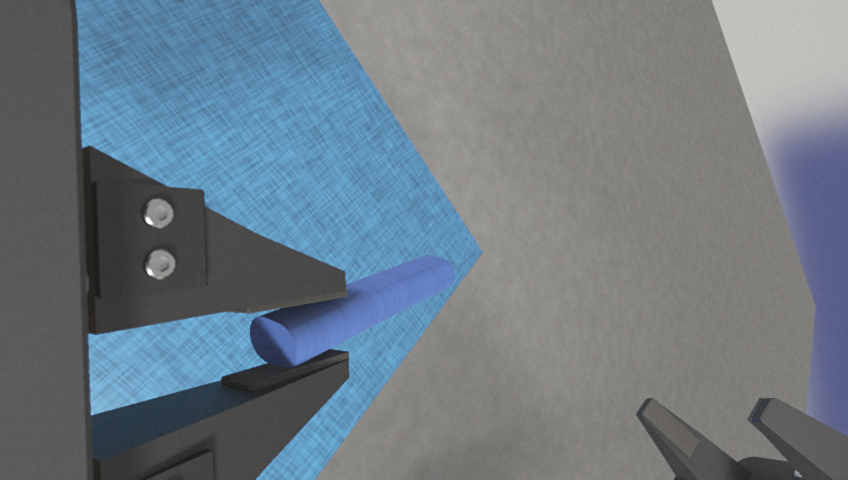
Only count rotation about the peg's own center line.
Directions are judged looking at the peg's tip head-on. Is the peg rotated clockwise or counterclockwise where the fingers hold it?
Counterclockwise
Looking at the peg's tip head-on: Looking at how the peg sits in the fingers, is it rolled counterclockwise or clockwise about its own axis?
Counterclockwise
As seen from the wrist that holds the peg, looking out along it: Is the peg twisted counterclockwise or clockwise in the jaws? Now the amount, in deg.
Clockwise, 13 degrees
